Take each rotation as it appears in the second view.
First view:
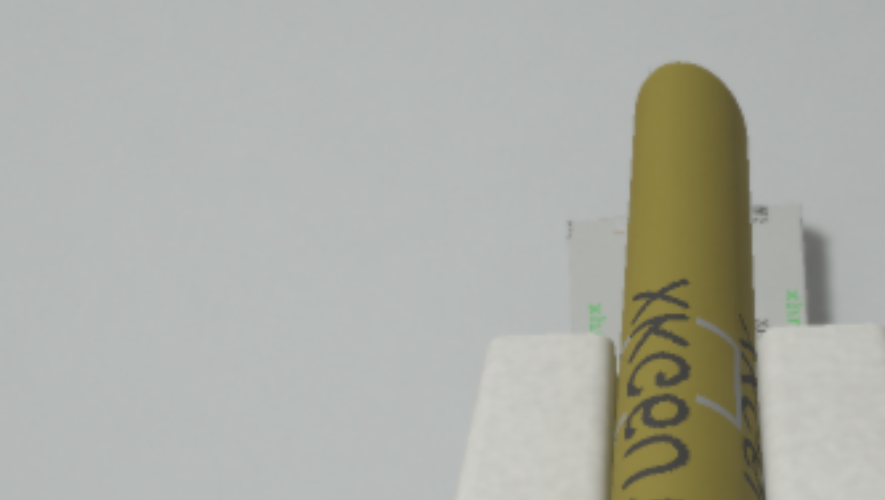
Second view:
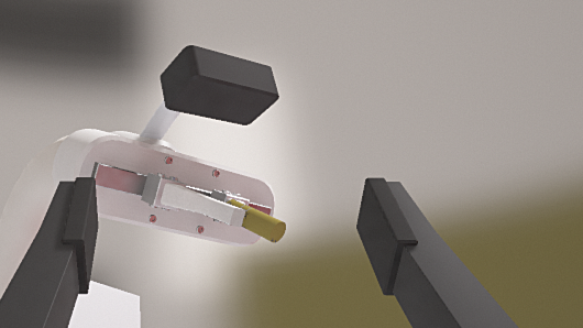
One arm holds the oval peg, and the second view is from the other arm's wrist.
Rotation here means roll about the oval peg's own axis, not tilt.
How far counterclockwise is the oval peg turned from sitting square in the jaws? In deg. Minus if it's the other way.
-17
